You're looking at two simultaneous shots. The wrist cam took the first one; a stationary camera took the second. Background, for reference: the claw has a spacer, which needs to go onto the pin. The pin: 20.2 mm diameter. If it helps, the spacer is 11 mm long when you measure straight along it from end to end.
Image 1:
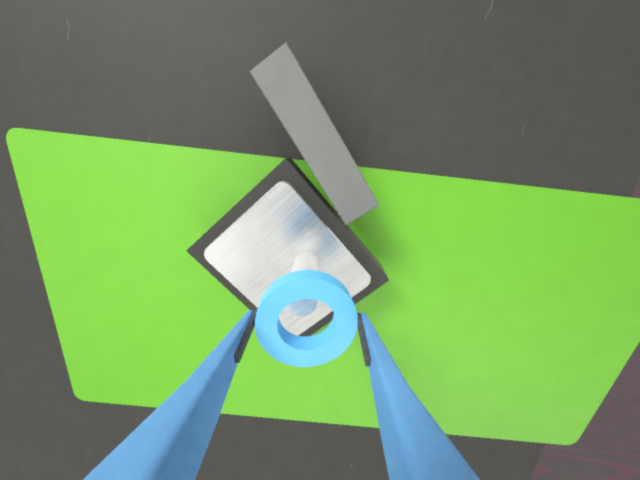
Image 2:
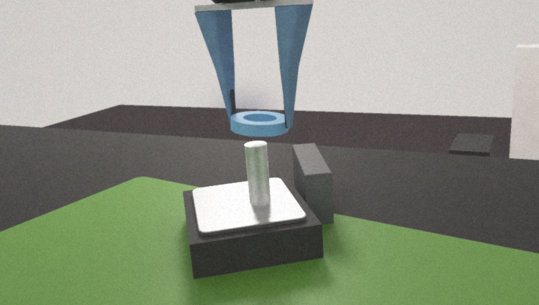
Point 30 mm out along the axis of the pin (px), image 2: [252, 111]
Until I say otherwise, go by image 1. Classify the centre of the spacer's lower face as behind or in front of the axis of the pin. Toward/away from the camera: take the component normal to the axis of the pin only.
In front
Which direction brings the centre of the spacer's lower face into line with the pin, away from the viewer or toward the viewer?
Away
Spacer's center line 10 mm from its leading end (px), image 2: [259, 118]
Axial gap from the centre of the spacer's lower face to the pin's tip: 14 mm
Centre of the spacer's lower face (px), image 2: [259, 129]
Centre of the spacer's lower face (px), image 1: [306, 313]
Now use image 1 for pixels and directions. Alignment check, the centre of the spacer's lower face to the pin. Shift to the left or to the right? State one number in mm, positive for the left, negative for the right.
4
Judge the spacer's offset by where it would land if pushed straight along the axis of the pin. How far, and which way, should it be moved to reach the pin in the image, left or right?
4 mm left
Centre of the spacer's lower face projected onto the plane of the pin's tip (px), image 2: [260, 143]
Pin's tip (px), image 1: [300, 302]
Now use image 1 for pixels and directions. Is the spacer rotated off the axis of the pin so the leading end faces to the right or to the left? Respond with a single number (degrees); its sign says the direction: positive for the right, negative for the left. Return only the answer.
-5
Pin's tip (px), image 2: [255, 144]
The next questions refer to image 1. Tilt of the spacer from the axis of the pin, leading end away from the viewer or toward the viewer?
Away
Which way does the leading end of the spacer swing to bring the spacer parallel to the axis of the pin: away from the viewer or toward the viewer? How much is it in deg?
2° toward
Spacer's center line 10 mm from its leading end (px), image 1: [307, 324]
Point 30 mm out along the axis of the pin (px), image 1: [295, 336]
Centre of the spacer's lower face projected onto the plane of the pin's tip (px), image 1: [308, 299]
